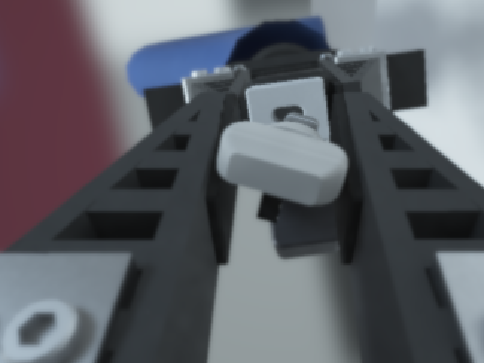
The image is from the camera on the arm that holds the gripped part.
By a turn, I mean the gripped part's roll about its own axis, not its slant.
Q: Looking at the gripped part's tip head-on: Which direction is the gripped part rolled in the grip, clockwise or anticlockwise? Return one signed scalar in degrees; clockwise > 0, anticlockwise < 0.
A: -14
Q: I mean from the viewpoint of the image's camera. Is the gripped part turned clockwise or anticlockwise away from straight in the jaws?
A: Clockwise
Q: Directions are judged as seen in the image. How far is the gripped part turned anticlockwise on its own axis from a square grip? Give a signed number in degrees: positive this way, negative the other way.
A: -14
